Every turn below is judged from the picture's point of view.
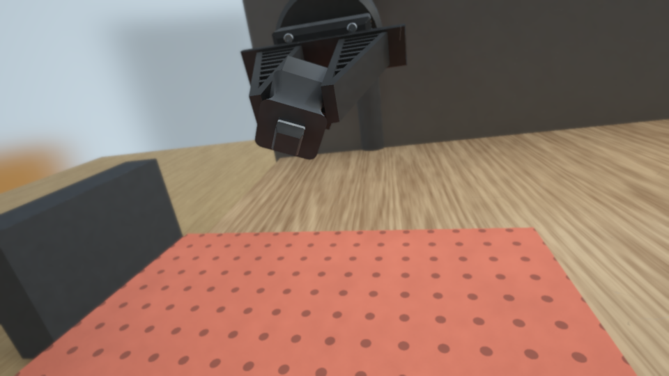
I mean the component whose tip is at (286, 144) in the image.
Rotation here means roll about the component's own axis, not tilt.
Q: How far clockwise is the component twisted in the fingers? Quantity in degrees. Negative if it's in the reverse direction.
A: 26
